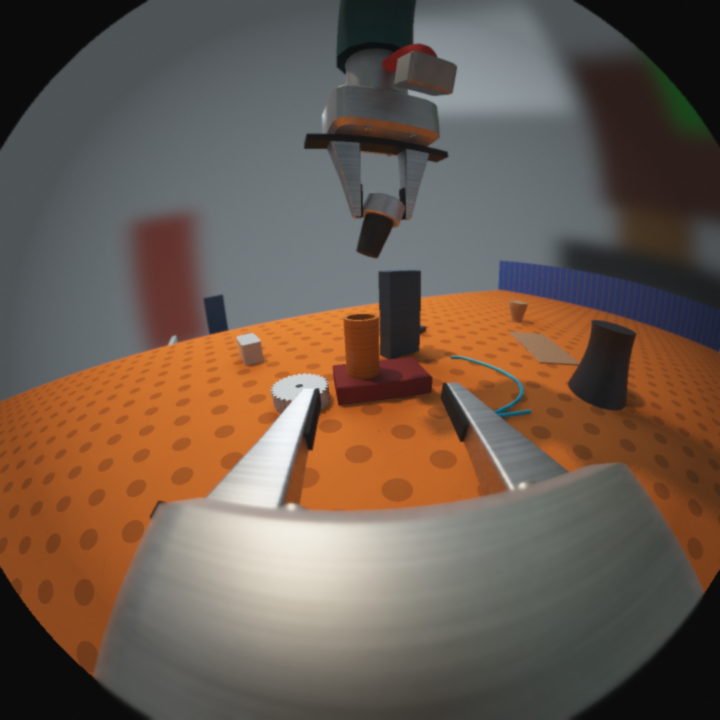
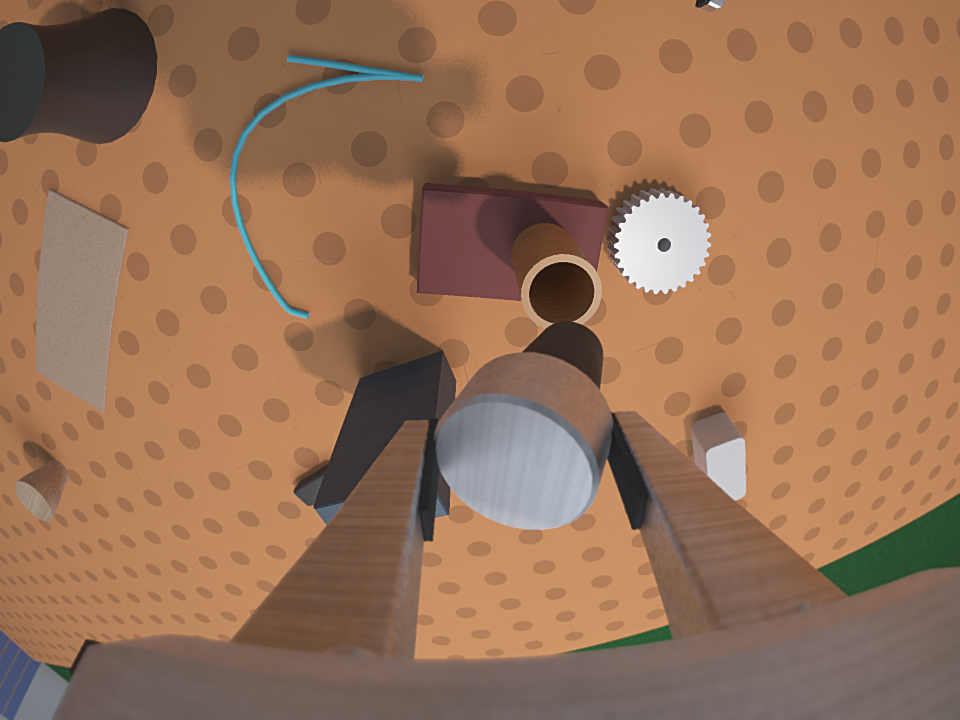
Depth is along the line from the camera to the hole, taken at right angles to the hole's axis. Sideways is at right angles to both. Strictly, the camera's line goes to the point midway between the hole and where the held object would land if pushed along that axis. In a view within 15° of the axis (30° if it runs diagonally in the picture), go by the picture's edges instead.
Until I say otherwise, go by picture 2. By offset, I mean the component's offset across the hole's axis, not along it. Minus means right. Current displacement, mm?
4.3 mm

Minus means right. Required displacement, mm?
-4.3 mm

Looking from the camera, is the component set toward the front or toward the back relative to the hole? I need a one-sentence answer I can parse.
It is set toward the front.

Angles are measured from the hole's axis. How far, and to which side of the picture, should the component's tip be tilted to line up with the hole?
21° to the left
